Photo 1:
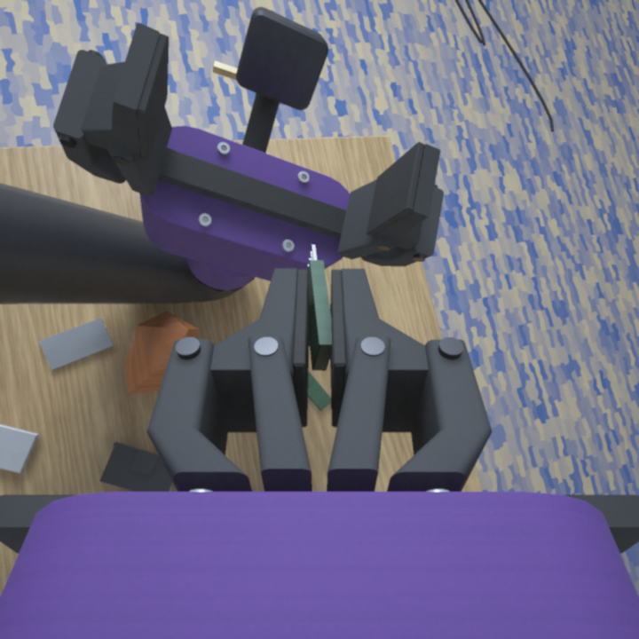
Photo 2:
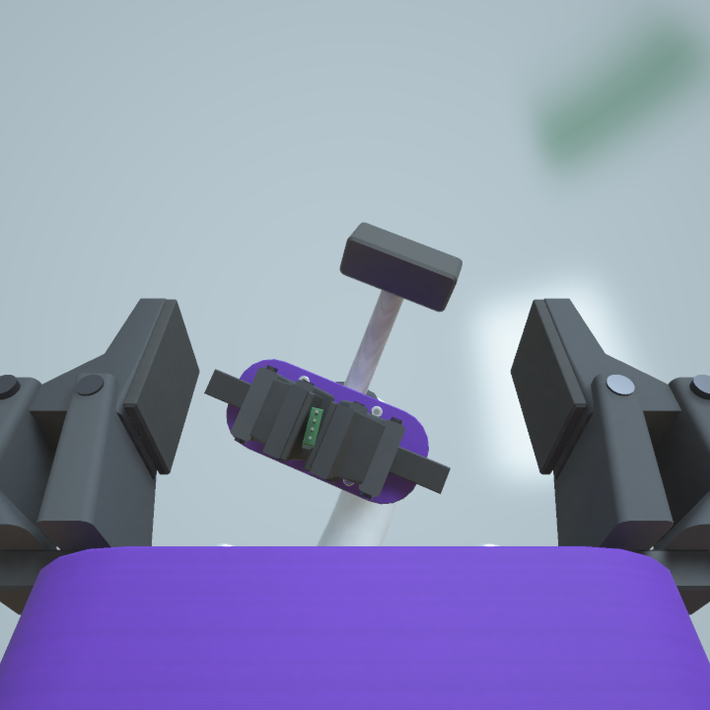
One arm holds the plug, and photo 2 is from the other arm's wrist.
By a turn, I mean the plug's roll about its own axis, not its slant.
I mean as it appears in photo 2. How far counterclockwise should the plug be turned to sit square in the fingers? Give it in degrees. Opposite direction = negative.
-9

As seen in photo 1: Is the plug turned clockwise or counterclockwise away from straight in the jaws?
Clockwise

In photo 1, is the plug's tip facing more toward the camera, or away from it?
Away

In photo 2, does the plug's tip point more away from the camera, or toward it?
Toward

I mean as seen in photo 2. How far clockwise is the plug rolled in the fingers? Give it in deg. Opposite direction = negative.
-9
